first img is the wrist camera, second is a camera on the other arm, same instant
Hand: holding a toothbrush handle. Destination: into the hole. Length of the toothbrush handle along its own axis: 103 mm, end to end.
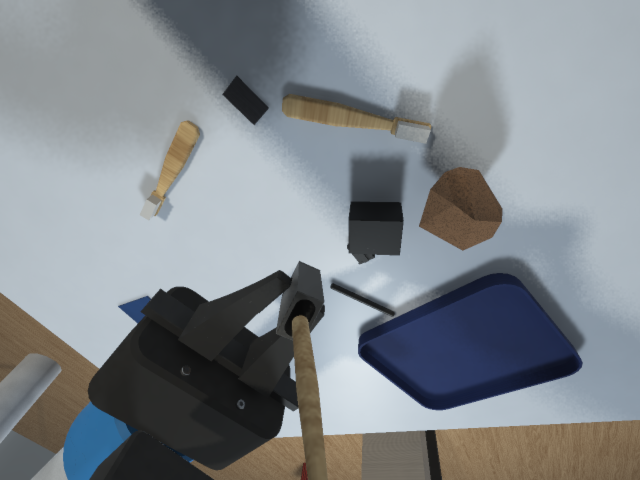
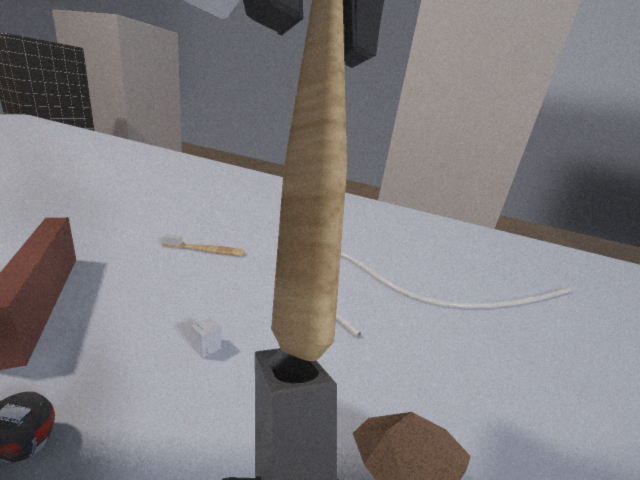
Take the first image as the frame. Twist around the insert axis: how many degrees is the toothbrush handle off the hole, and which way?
31°, counterclockwise
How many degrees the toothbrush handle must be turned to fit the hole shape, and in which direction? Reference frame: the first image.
31° clockwise
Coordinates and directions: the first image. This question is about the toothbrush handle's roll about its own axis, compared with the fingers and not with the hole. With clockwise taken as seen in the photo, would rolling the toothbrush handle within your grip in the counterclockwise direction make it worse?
Yes
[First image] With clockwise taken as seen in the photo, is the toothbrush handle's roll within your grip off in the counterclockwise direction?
Yes
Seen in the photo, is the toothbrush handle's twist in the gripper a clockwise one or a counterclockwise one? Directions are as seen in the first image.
It's a counterclockwise twist.
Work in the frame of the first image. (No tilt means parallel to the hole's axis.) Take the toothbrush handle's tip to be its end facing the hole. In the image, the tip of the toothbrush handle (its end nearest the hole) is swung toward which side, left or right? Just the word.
left
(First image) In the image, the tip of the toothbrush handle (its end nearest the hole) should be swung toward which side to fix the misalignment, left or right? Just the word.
right
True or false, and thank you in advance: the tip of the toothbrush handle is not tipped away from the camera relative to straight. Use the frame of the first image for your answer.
True
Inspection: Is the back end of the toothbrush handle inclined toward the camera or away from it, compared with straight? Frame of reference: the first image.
The back end is inclined 2° away from the camera.
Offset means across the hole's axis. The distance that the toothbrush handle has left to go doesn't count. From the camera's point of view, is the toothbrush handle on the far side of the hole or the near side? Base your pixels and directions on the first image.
The far side
